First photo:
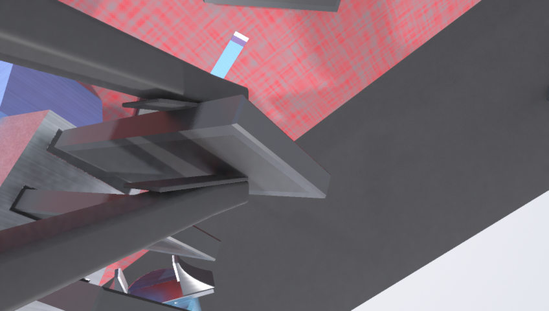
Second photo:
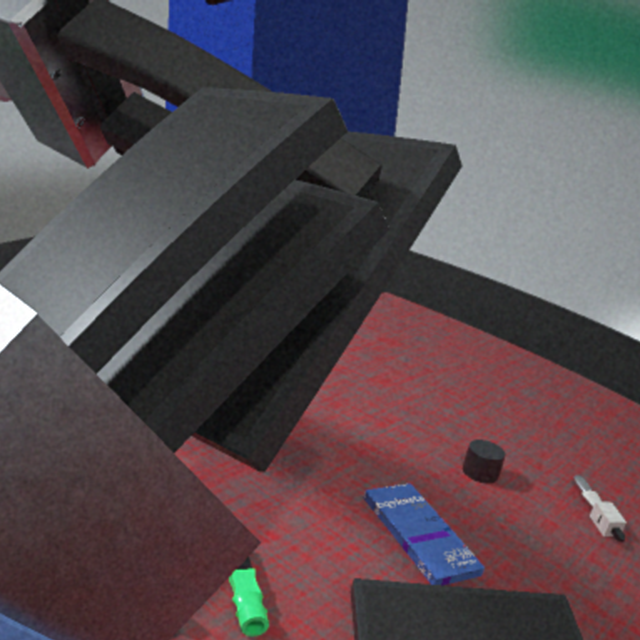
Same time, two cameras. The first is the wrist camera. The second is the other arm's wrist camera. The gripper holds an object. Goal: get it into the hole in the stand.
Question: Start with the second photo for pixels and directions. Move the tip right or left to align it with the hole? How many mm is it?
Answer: right, 1.2 mm

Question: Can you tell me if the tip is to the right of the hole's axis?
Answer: no

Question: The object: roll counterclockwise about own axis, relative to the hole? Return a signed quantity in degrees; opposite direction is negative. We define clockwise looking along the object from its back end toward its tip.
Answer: 2

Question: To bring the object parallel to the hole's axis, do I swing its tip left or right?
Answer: left

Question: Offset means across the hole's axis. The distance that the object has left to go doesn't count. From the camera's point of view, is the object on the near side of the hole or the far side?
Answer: The far side.

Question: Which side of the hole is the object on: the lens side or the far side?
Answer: the far side

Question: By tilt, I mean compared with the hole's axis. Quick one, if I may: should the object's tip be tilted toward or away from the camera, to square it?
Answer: Away

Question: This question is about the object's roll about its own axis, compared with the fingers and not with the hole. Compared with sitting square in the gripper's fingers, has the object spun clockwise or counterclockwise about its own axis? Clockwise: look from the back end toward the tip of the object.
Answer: clockwise
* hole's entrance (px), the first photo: (96, 165)
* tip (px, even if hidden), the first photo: (105, 161)
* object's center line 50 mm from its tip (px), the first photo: (152, 159)
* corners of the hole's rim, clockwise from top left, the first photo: (59, 129), (136, 177), (128, 195), (46, 150)
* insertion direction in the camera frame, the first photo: [-0.87, 0.02, 0.50]
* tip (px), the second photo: (193, 434)
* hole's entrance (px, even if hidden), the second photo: (172, 461)
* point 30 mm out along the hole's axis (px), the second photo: (239, 391)
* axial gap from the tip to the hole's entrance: 10.7 mm
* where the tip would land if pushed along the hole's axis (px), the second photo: (169, 459)
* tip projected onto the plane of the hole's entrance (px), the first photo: (93, 161)

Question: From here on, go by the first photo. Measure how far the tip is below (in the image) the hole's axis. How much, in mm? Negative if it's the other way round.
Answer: -2.1

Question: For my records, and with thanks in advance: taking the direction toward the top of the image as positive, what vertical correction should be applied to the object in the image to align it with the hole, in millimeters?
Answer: -2.1 mm
